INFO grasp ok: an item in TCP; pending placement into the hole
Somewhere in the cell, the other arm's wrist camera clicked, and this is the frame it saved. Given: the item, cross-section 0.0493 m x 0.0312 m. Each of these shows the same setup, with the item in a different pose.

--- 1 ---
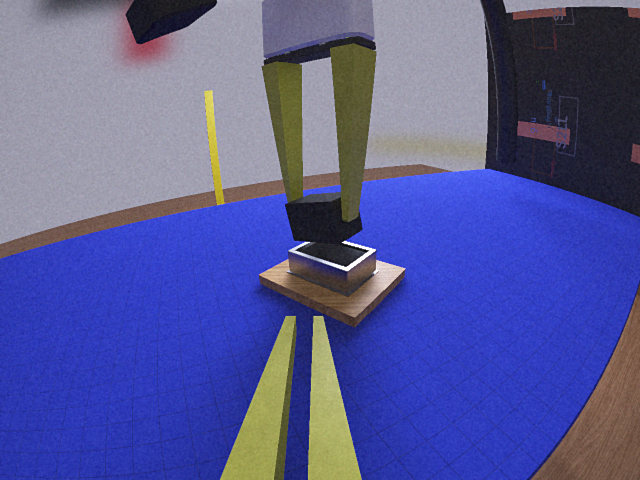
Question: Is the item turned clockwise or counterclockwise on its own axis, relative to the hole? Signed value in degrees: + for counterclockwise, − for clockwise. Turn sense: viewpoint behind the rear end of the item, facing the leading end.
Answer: -2
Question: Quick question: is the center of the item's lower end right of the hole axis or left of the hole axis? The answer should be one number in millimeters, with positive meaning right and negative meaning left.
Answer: -3.1

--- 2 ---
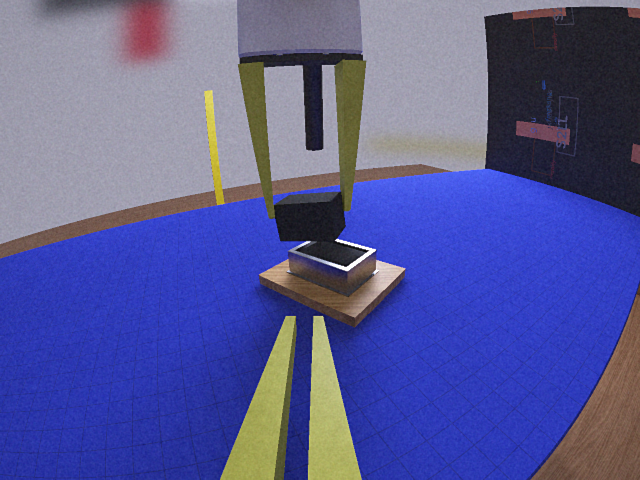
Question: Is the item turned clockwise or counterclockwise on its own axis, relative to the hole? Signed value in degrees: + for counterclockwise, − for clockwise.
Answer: 19
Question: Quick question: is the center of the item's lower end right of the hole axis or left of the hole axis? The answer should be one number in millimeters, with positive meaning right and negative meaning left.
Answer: -15.1

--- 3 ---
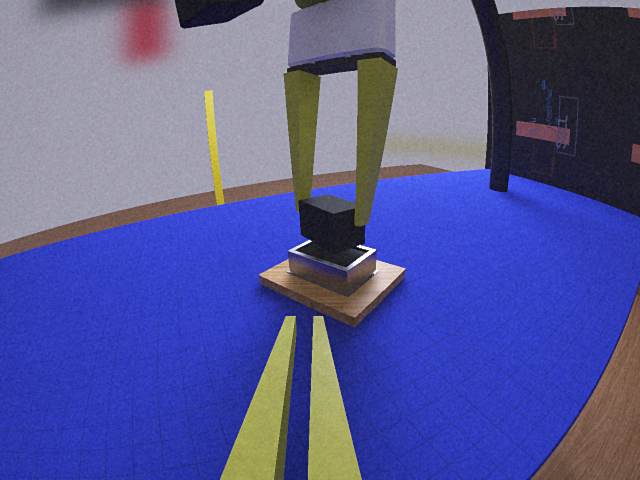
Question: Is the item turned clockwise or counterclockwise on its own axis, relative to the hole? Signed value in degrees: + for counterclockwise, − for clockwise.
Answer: -17
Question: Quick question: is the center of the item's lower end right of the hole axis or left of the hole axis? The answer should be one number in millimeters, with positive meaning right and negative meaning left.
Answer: 0.0
